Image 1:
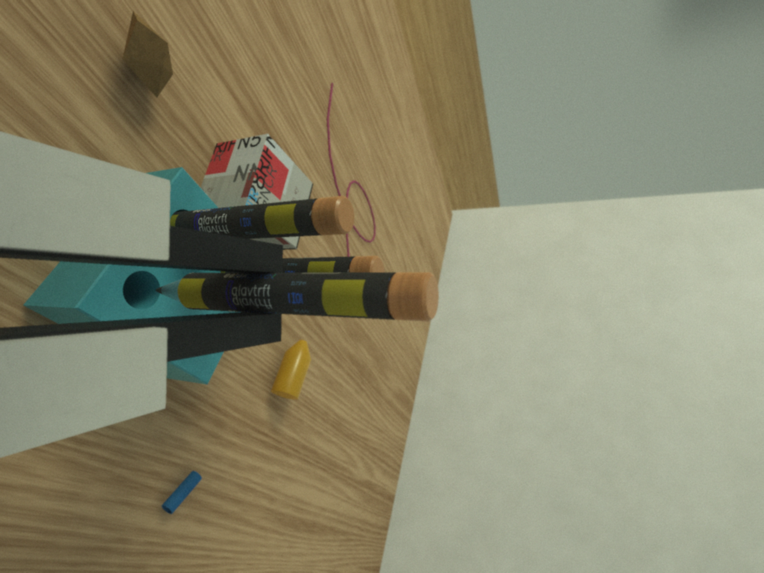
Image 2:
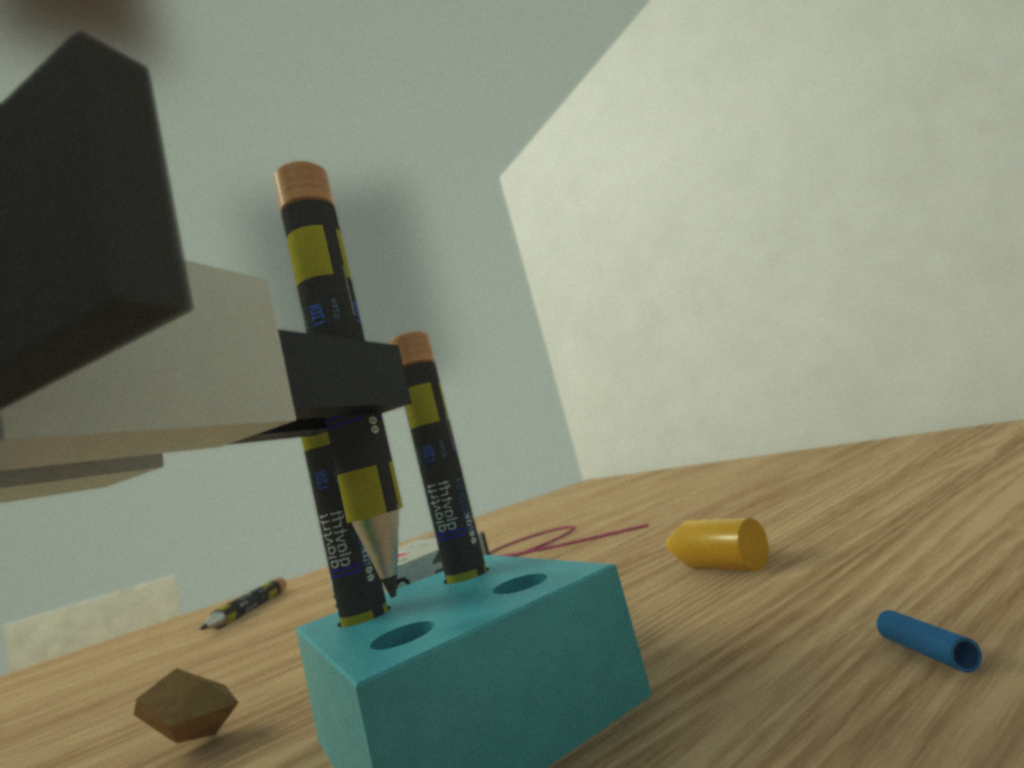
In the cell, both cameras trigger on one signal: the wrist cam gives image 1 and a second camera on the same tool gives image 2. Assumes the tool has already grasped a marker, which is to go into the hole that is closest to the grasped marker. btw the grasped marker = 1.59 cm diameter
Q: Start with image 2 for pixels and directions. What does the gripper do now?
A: It's lined up and straight, so push it straight in.
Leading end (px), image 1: [157, 290]
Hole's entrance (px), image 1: [142, 290]
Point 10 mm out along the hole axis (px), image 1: [156, 290]
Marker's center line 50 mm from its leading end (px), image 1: [241, 292]
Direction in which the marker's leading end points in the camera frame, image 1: [-0.91, -0.01, 0.41]
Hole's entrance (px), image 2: [402, 634]
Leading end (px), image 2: [393, 596]
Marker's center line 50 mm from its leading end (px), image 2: [355, 423]
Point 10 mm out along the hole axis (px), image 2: [394, 598]
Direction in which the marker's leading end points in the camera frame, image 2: [0.25, 0.96, -0.12]
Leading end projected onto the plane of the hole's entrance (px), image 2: [402, 634]
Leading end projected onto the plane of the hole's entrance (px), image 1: [142, 289]
